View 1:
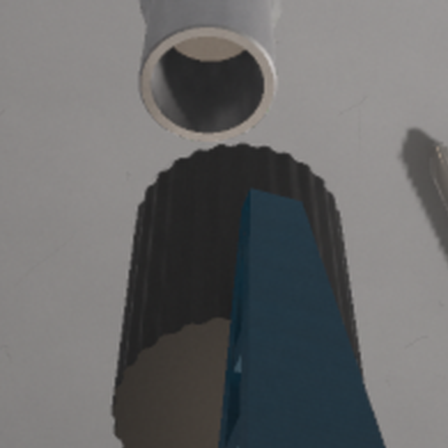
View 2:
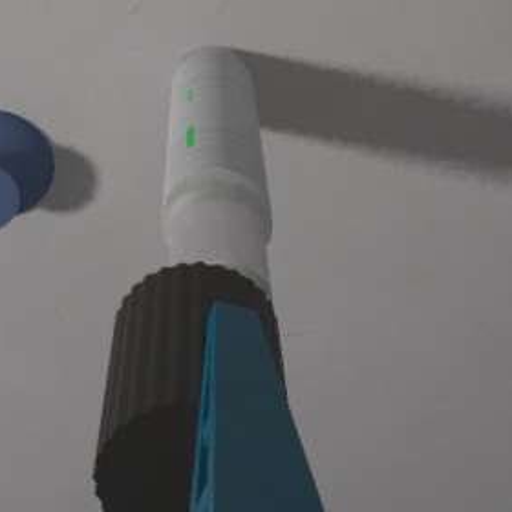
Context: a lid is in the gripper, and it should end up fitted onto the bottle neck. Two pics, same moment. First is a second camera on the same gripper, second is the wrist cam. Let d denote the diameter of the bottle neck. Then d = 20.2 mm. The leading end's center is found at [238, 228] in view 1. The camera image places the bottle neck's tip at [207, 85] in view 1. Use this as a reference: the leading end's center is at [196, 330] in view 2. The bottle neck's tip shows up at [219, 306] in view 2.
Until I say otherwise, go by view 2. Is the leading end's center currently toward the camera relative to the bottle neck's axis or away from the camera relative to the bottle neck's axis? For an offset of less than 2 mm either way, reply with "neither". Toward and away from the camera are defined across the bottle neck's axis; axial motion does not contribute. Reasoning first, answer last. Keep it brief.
View 2: leading end at [196, 330], bottle neck at [219, 306]
View 1: leading end at [238, 228], bottle neck at [207, 85]
Let g be the gap along the axis, d the offset away from view 2's camera, and s the offset to the right in view 2
s ≈ -4.2 mm
In view 2 it looks 3.5 mm out along the axis: 0.66 g + 0.75 d + 0.01 s = 3.5
In view 1 it looks 17.8 mm out along the axis: 0.58 g - 0.81 d + 0.04 s = 17.8
Solving: g = 16.9 mm, d = -10.1 mm
So: toward
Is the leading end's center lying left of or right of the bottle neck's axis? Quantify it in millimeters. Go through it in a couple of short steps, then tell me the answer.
Leading end at [196, 330], bottle neck at [219, 306]
Gap along the axis ≈ 16.9 mm
Pushed straight on, it lands at [196, 262]
Its miss has a component of 22.4 px left
Scale that way ≈ 5.32 px/mm
Offset = 22.4 / 5.32 = 4.2 mm
So: left, 4.2 mm
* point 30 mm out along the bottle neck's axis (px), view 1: [201, 243]
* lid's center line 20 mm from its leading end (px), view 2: [195, 437]
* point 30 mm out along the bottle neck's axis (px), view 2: [224, 448]
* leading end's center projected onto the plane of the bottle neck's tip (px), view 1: [237, 143]
